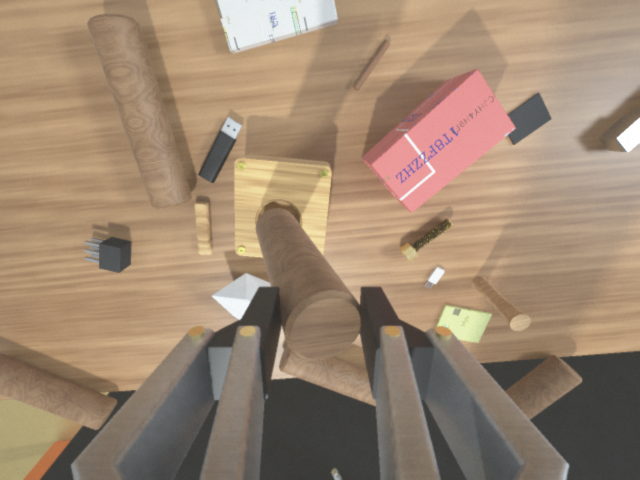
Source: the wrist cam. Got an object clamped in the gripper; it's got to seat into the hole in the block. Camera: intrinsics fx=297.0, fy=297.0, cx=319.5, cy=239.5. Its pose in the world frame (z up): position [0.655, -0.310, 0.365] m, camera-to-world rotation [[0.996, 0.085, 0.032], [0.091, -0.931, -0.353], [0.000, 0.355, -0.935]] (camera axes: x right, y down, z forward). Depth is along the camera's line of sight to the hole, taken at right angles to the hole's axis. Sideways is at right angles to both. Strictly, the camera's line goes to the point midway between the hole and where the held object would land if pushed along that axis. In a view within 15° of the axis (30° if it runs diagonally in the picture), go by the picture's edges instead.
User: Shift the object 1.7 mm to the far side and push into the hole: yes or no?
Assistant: No. That move goes the wrong way. Tilt the object's rear end 14.7 degrees left and 7.1 degrees to the far side, pivoting on its tip. Move the object 1.7 mm to the near side. Then slide it straight in.
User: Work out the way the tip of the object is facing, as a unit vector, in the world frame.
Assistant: [-0.28, -0.03, -0.96]
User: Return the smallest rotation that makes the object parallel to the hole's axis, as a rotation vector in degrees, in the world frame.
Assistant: [2, -16, 0]
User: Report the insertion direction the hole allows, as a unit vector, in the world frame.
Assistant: [0.00, 0.00, -1.00]
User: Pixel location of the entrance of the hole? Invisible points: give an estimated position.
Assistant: [278, 222]
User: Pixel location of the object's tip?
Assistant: [276, 227]
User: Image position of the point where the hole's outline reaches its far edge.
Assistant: [271, 240]
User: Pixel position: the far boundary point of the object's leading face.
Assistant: [270, 243]
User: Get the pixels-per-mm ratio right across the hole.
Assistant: 1.3
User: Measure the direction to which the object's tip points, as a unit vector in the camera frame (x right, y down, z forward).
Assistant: [-0.28, -0.34, 0.90]
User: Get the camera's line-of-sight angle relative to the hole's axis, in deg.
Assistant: 19.0 degrees
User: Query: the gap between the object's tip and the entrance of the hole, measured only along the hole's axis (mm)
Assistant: 8.7 mm
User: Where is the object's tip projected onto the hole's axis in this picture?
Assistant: [277, 225]
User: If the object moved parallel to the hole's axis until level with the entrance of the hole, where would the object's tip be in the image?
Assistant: [277, 223]
